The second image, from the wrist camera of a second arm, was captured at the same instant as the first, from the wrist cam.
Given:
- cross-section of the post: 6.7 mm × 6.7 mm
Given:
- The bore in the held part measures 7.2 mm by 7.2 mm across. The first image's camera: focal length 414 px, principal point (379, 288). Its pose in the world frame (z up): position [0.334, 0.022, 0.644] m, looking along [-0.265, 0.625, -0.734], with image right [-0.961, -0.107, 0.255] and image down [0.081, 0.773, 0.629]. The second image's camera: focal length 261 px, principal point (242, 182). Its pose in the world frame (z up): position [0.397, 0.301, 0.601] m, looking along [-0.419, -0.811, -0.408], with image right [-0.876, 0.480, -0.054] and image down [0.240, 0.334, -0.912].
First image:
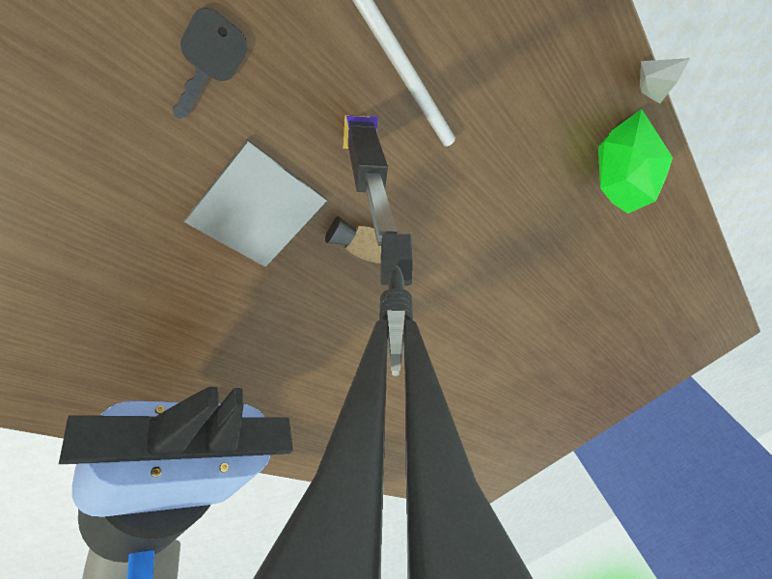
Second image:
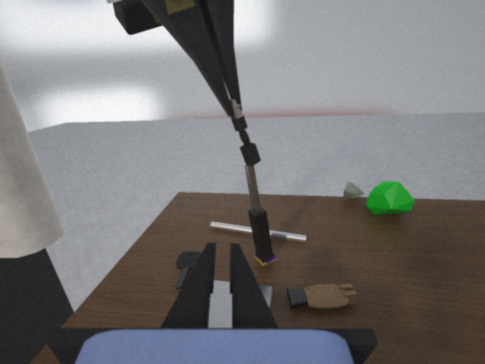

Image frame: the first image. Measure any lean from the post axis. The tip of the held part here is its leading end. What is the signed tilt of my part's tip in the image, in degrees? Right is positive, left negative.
9°
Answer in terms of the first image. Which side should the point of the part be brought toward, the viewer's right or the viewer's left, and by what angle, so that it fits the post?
The viewer's left, 9°
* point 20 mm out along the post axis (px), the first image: (395, 270)
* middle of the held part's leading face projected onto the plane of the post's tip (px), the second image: (253, 163)
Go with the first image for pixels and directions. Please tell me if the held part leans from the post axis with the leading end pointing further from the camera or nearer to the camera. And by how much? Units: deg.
further, 4 degrees
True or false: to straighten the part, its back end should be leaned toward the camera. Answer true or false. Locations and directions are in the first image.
false
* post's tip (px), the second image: (248, 164)
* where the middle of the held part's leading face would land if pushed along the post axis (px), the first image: (396, 244)
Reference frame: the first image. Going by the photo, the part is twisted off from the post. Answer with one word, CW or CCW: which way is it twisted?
CCW
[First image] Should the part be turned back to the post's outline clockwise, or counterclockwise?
clockwise
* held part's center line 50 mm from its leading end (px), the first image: (395, 338)
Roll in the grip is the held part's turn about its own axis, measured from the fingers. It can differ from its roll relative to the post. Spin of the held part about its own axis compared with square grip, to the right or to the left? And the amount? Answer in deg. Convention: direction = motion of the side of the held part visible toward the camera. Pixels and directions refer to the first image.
0 degrees
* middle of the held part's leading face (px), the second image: (253, 162)
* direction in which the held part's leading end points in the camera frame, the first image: [0.04, -0.61, 0.79]
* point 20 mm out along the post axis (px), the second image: (245, 143)
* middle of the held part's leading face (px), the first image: (396, 246)
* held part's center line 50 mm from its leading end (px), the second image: (235, 110)
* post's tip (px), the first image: (387, 238)
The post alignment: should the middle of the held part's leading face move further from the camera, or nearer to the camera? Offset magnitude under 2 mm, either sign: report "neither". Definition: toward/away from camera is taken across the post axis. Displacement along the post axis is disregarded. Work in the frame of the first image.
nearer
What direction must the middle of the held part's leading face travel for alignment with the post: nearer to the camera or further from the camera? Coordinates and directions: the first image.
nearer
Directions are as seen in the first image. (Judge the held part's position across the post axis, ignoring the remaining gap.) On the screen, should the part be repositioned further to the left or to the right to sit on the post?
It should be repositioned further to the left.
